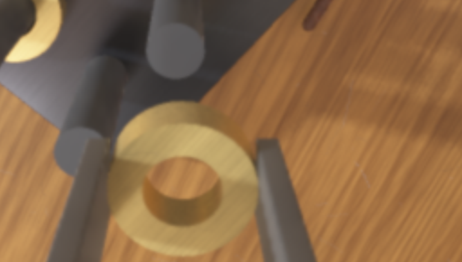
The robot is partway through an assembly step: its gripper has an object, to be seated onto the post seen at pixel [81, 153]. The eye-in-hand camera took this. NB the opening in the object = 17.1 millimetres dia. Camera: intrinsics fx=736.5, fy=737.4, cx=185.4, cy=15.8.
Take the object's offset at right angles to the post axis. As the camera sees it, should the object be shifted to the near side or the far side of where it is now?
the far side

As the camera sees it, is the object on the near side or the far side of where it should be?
the near side

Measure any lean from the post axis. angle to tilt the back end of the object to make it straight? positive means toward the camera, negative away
+3°

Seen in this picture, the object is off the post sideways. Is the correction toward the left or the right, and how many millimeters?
Toward the left, 25 mm
